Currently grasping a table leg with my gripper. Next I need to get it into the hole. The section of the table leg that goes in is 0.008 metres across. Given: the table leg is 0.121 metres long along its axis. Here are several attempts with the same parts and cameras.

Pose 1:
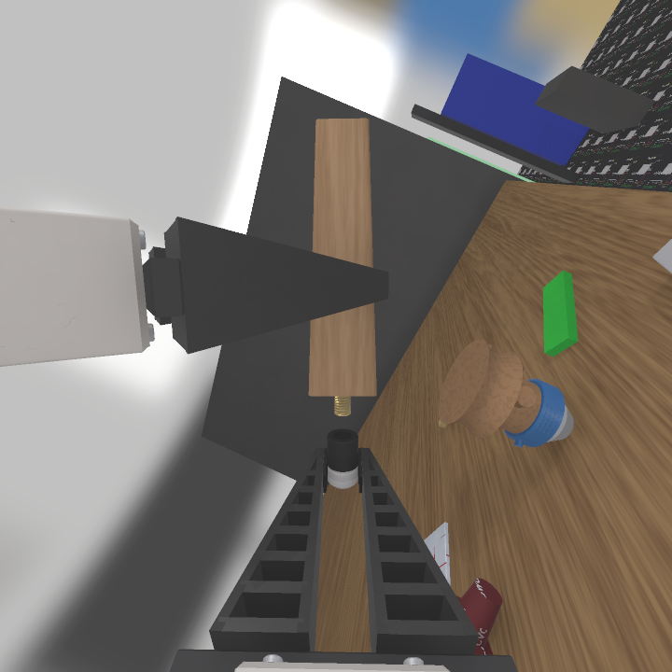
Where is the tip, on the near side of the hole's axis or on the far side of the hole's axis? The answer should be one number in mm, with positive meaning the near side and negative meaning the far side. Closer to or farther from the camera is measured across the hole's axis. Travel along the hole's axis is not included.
0.0
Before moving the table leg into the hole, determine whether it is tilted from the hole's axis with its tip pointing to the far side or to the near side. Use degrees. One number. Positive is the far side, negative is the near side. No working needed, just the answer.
0.0
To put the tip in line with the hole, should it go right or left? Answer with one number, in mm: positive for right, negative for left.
0.0
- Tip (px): [342, 413]
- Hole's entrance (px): [342, 435]

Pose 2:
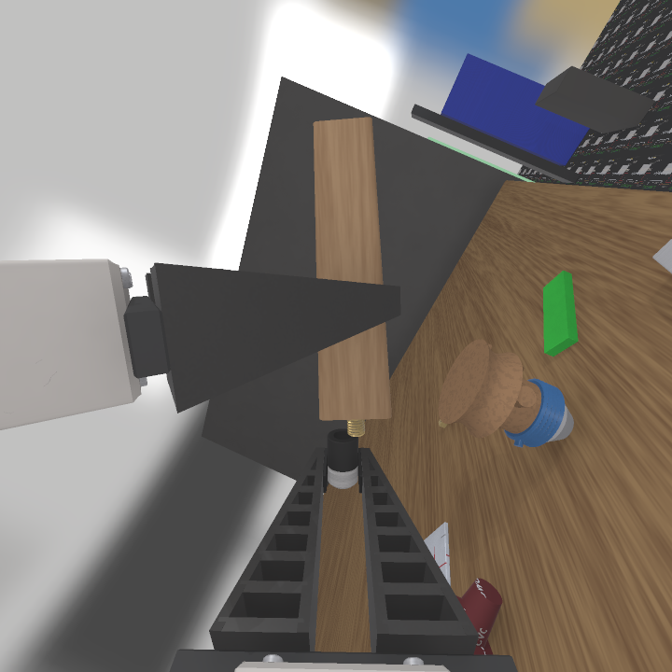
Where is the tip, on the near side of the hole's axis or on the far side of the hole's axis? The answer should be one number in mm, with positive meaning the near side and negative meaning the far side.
8.2
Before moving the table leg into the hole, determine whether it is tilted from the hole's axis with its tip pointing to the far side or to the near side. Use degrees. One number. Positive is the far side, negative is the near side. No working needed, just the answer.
2.5
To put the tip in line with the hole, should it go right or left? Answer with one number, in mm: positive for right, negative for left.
-6.3
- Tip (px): [356, 432]
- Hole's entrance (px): [342, 435]

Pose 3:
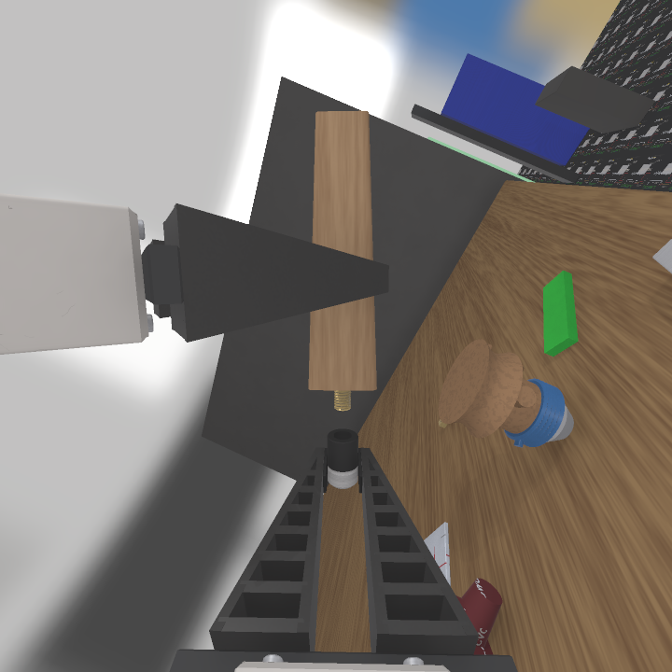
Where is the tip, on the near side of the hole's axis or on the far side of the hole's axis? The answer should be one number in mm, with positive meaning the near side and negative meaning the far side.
0.0
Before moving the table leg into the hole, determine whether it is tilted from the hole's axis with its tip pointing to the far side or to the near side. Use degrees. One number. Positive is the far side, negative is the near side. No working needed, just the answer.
0.0
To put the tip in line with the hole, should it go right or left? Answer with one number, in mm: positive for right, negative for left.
0.0
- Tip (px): [342, 407]
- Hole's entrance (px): [342, 435]

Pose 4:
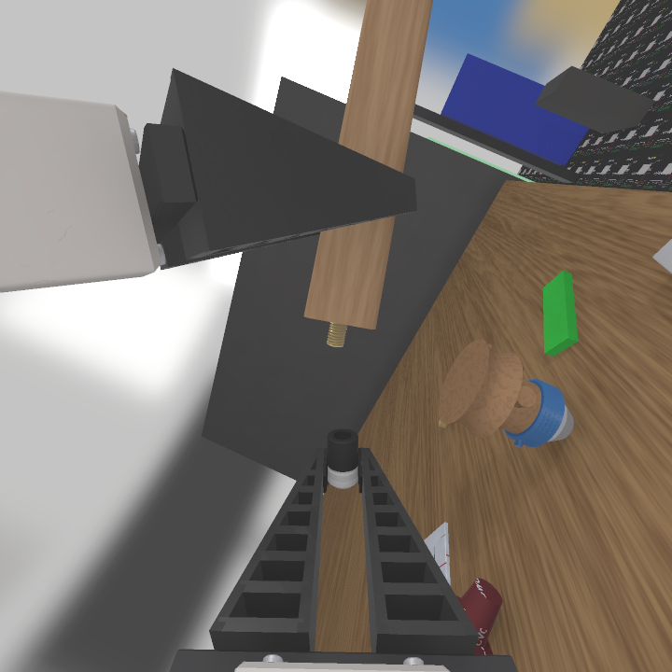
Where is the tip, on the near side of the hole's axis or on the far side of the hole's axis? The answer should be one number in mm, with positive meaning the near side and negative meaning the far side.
2.5
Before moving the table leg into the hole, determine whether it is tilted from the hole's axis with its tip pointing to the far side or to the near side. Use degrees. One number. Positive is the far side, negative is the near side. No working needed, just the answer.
7.6
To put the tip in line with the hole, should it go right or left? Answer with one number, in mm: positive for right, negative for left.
3.4
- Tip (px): [335, 344]
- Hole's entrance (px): [342, 435]

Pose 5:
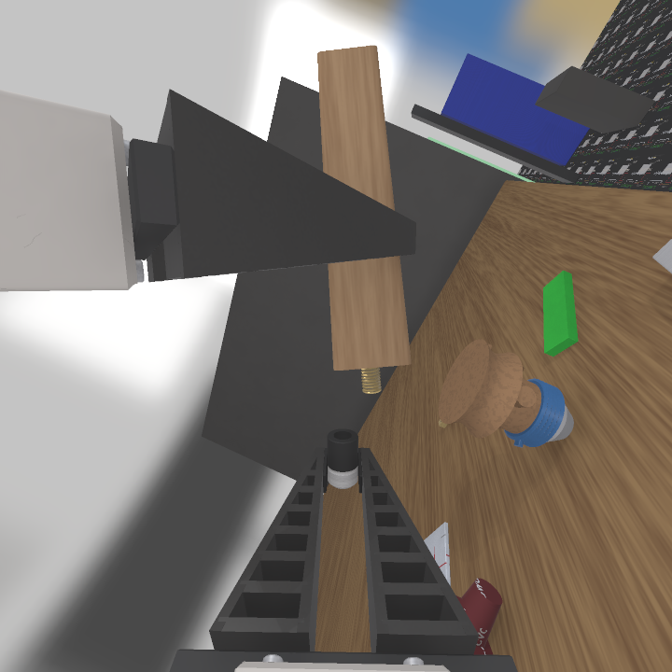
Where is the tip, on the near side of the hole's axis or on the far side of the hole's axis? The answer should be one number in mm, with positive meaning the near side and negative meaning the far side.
14.1
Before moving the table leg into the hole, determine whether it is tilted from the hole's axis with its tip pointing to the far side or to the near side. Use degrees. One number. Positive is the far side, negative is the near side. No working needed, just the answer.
-0.7
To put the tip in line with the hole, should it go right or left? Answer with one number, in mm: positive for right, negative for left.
-12.8
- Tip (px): [371, 390]
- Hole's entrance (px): [342, 435]

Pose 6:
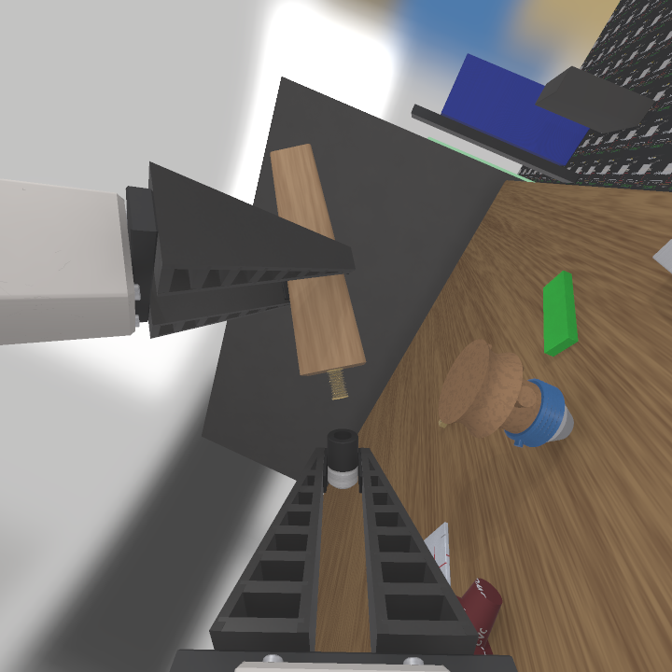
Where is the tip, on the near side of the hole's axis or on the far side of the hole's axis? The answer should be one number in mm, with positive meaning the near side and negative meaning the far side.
1.4
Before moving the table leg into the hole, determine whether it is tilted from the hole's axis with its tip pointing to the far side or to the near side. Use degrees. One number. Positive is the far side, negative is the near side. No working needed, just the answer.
-17.1
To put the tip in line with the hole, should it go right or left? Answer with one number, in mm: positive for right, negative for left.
1.0
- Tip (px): [340, 398]
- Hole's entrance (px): [342, 435]

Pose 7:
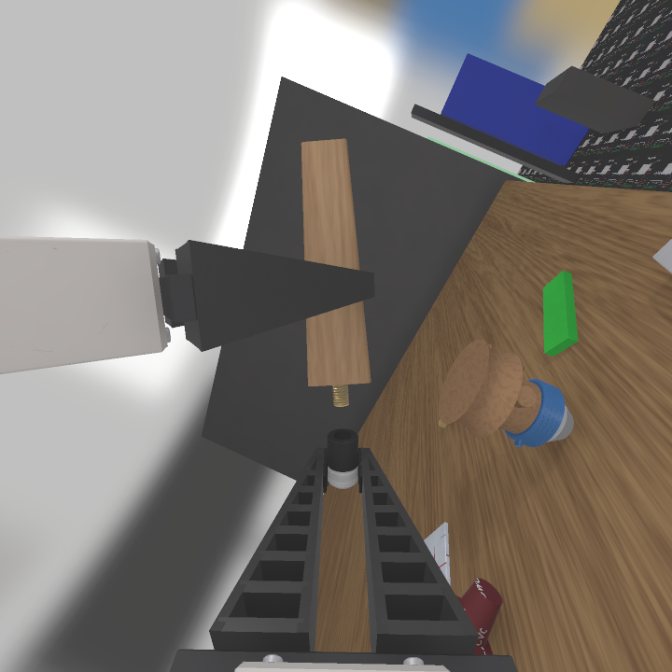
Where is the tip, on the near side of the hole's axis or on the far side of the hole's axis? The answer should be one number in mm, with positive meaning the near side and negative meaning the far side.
-10.0
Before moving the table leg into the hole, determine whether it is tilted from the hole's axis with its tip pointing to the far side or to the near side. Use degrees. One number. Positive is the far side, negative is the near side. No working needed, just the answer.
-4.6
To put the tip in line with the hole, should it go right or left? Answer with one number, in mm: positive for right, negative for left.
0.5
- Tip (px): [341, 404]
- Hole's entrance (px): [342, 435]

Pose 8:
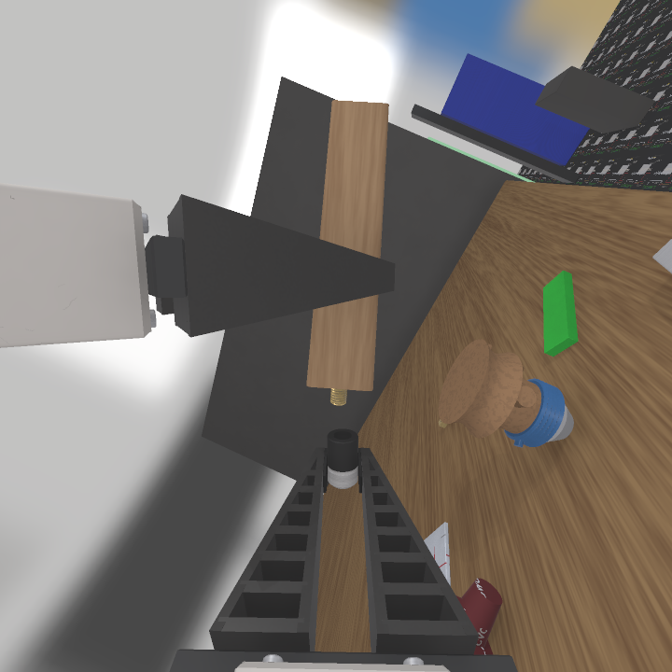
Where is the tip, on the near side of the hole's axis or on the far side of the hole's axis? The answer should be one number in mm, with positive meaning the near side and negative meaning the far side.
-4.8
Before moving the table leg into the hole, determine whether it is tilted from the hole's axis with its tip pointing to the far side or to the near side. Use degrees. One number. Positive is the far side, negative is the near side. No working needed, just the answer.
6.3
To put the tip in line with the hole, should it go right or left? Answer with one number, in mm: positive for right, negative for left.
2.1
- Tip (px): [338, 402]
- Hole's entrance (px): [342, 435]
